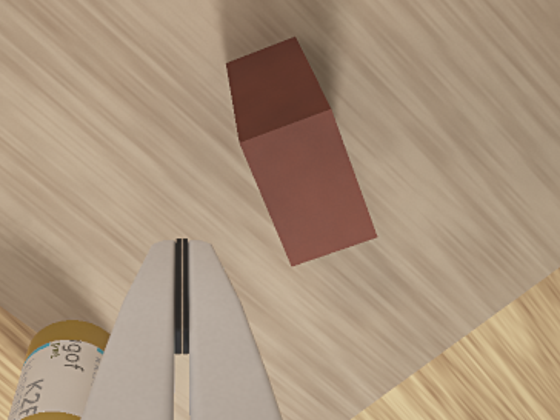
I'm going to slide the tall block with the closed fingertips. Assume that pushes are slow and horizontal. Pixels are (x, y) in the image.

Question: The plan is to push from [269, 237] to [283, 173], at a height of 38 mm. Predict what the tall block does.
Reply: It slides along with almost no turn.
